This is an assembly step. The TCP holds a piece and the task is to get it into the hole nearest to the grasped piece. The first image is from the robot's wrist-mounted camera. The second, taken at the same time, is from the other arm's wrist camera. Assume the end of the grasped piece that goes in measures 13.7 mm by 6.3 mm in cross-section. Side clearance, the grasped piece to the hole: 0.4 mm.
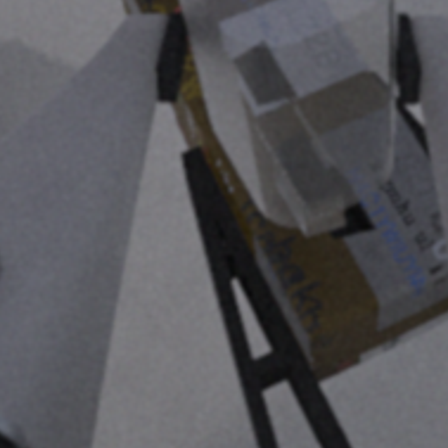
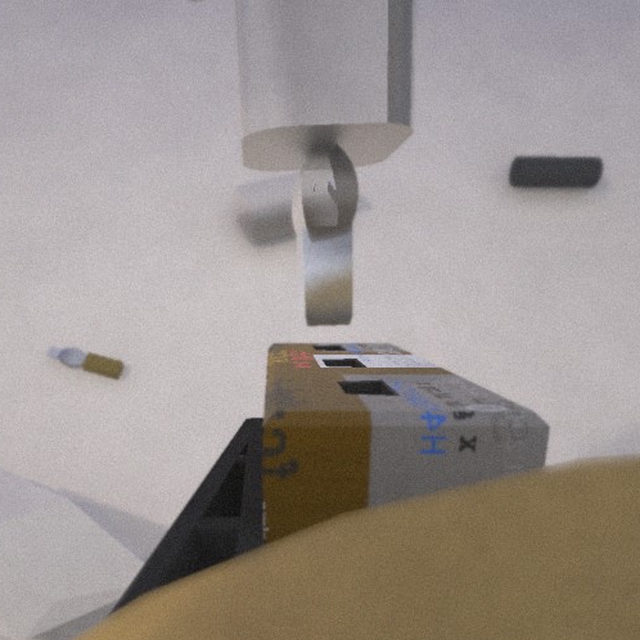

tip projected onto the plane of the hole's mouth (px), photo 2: x=322, y=390
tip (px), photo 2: x=323, y=323

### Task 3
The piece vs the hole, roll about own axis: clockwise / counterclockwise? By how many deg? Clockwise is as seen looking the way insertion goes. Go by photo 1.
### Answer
2.0° counterclockwise
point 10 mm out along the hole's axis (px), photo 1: x=338, y=176

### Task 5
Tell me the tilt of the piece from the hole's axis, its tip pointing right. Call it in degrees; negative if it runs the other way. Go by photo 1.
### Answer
2.3
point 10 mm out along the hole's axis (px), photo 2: x=368, y=321

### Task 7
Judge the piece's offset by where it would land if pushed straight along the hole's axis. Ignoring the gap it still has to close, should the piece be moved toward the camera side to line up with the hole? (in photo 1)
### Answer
No

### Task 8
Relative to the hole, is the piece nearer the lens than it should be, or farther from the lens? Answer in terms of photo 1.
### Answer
Nearer

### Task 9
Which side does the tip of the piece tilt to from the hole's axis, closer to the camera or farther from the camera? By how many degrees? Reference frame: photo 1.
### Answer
1.0° farther
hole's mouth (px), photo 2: x=365, y=387
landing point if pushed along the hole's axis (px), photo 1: x=309, y=231
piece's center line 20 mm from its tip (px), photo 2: x=321, y=174
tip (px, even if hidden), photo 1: x=308, y=205

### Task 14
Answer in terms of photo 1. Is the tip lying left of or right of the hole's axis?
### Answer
left

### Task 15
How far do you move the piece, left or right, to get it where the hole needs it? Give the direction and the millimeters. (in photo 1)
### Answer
5 mm right
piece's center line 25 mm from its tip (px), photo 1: x=298, y=129
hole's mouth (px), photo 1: x=337, y=204

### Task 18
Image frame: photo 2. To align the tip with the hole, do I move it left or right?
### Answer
right
